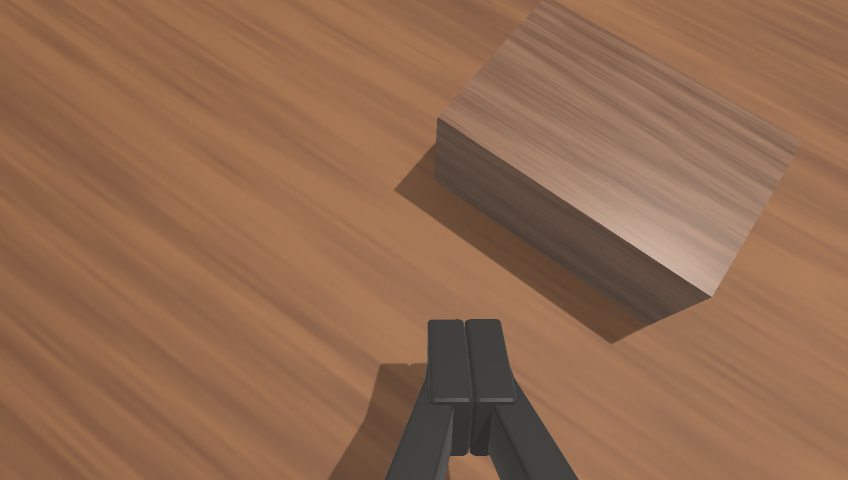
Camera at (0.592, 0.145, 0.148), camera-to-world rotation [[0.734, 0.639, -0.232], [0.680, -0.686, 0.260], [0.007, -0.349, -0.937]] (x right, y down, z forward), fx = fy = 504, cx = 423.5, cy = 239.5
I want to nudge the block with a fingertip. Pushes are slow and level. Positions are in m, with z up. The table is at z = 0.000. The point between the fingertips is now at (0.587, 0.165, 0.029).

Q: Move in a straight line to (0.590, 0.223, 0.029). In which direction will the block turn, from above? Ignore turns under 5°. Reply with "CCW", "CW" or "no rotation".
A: CCW
